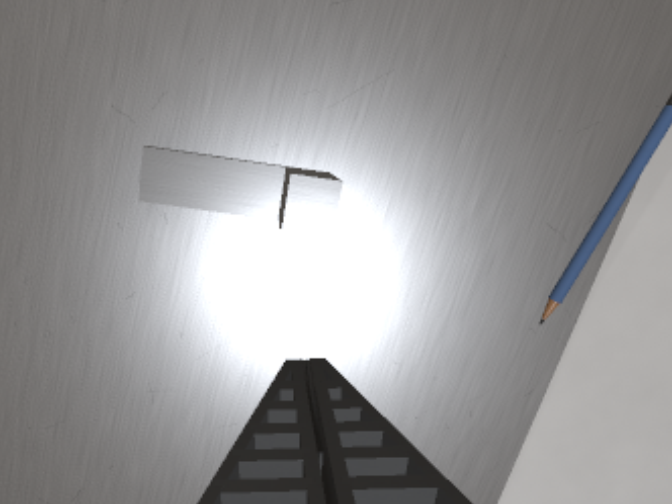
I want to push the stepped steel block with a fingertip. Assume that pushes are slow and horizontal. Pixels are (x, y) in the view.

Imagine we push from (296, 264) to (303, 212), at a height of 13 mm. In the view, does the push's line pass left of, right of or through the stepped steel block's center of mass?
Right of it

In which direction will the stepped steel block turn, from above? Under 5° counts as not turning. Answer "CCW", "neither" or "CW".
CCW
